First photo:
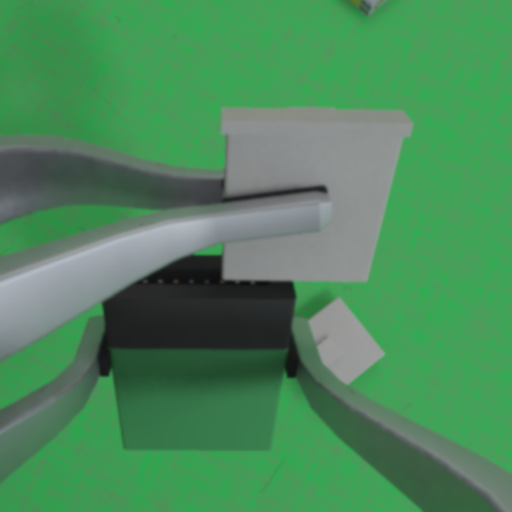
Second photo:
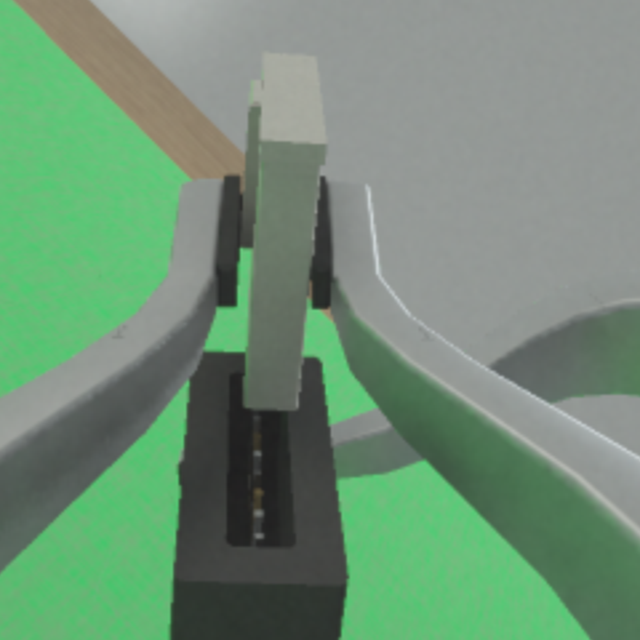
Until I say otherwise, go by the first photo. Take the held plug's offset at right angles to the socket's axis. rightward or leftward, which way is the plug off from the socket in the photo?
rightward

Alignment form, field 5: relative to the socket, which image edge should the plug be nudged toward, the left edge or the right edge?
Left edge
